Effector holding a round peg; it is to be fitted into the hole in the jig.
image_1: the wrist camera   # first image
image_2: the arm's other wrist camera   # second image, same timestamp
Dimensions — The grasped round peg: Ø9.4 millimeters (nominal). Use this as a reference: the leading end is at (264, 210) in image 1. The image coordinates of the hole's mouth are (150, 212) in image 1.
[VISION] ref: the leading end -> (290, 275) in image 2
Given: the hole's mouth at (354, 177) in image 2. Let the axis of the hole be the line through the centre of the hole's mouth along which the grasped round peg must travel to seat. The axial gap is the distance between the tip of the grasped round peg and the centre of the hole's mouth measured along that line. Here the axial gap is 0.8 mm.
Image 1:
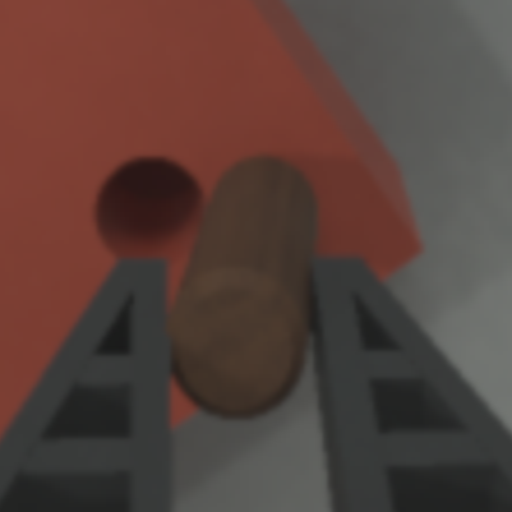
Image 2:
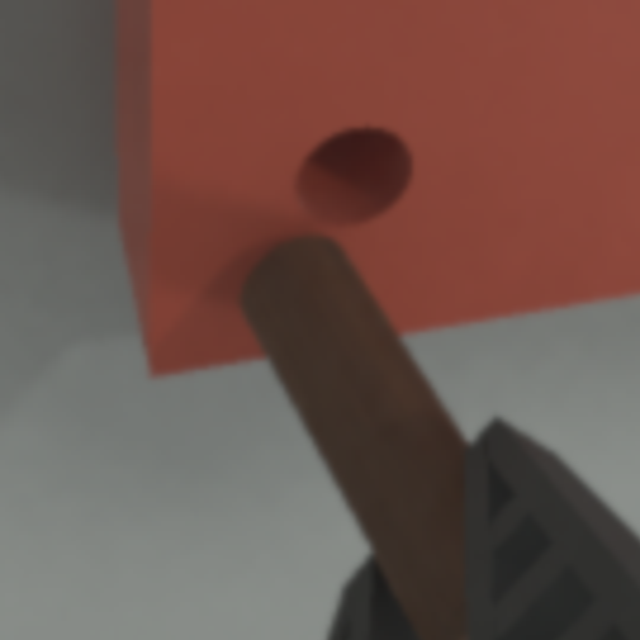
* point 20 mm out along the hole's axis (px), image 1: (141, 323)
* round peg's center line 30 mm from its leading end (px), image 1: (240, 322)
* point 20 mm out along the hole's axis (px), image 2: (428, 359)
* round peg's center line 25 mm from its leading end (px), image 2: (432, 514)
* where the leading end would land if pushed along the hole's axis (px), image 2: (288, 268)
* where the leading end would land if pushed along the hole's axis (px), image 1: (264, 206)

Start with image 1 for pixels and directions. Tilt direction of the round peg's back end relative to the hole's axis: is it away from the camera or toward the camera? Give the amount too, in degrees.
toward, 9°

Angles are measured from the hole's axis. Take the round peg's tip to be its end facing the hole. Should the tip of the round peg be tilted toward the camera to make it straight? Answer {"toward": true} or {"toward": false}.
{"toward": true}

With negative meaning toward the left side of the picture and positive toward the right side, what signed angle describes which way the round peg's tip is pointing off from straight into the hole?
+5°

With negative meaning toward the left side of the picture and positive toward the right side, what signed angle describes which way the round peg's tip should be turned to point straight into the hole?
-5°

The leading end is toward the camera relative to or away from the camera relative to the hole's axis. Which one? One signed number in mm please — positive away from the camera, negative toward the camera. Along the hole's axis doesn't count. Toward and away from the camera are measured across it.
-0.5

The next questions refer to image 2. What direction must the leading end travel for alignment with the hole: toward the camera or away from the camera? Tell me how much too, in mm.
toward, 6.3 mm

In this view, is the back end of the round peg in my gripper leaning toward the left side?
No

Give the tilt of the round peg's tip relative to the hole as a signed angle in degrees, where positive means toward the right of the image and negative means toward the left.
-9°
